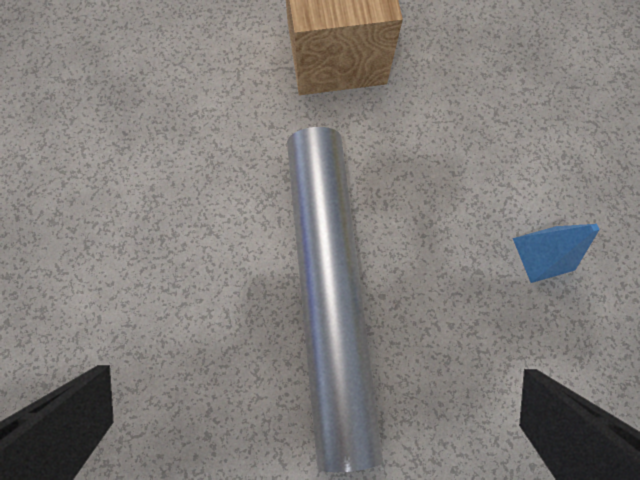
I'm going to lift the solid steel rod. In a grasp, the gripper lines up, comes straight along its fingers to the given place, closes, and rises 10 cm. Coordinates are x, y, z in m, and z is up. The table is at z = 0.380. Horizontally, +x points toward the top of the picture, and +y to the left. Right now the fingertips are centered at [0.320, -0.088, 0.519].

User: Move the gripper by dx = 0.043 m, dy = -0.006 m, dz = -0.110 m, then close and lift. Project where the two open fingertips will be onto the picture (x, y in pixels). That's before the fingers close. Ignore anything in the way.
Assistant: [224, 297] and [434, 299]

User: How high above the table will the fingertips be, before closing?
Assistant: 0.029 m

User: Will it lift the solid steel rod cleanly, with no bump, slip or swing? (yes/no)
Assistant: no
